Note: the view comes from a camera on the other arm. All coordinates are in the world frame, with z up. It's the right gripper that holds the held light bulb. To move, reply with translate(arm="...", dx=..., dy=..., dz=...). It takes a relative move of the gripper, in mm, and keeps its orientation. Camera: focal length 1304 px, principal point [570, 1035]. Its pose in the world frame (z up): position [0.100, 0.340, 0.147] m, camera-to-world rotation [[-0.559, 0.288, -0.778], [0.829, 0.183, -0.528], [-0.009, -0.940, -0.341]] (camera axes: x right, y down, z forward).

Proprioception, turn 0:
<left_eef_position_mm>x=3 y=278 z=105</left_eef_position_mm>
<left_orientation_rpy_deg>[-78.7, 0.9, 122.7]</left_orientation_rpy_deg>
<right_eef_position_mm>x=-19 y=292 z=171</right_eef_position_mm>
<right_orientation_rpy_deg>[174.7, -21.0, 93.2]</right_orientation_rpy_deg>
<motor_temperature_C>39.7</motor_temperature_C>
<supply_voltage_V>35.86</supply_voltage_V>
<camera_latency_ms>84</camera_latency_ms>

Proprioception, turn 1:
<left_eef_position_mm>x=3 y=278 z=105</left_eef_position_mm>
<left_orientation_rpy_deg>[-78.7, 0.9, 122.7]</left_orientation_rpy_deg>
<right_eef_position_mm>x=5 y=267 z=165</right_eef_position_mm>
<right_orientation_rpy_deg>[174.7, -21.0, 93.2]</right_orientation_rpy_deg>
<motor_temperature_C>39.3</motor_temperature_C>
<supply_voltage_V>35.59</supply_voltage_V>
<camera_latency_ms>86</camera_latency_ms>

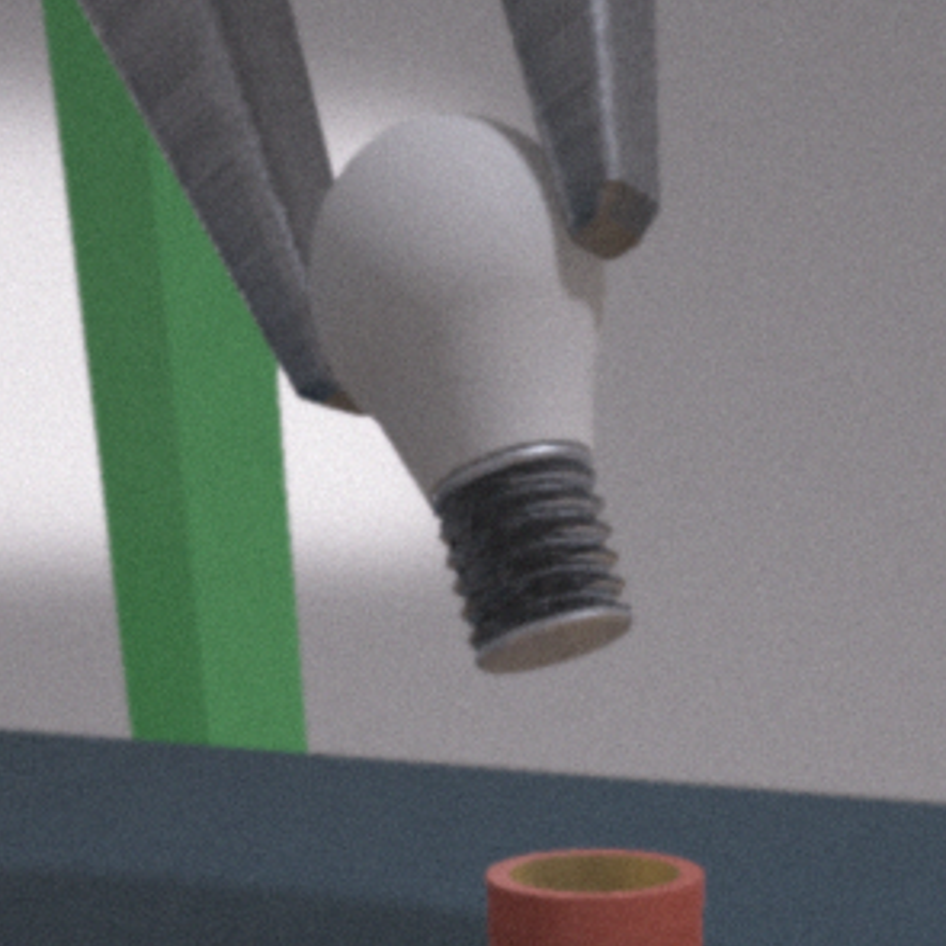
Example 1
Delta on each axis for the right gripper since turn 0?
x=24 y=-25 z=-6
